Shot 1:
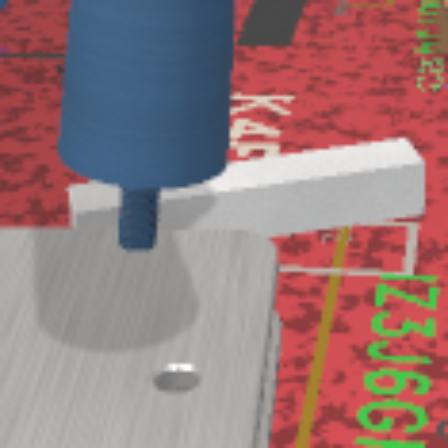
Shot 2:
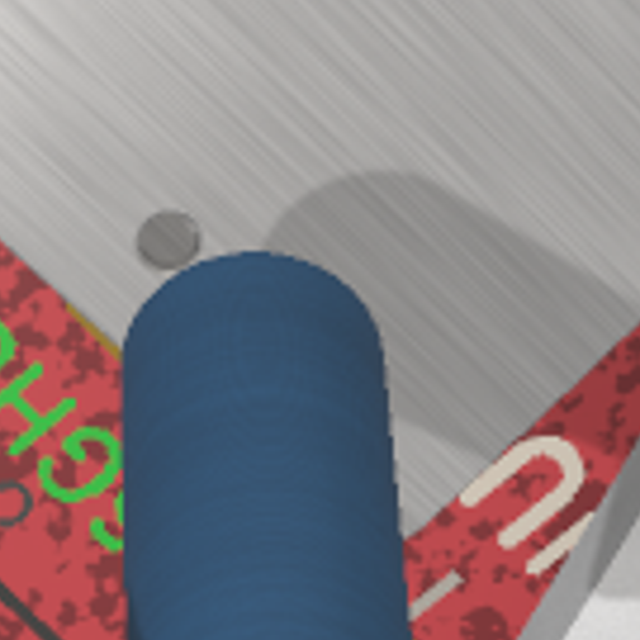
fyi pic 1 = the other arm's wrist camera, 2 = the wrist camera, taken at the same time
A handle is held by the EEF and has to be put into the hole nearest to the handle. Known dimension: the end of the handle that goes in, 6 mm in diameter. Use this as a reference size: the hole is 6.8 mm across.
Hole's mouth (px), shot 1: (177, 378)
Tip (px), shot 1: (136, 243)
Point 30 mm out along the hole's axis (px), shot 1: (163, 207)
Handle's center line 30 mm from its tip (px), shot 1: (149, 57)
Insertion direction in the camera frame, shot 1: [0.07, 0.90, 0.44]
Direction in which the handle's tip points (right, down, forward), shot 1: [-0.07, 0.92, 0.40]
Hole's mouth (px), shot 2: (169, 243)
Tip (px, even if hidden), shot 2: (248, 300)
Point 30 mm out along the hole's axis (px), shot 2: (180, 334)
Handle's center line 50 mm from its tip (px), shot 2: (265, 583)
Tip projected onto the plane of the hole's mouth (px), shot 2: (234, 239)
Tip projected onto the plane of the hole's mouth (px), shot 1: (147, 359)
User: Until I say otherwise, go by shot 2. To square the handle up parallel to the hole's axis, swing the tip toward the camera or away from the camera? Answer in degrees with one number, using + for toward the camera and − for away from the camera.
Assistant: -7
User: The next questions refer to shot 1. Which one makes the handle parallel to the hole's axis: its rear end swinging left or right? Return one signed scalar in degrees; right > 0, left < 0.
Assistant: -8
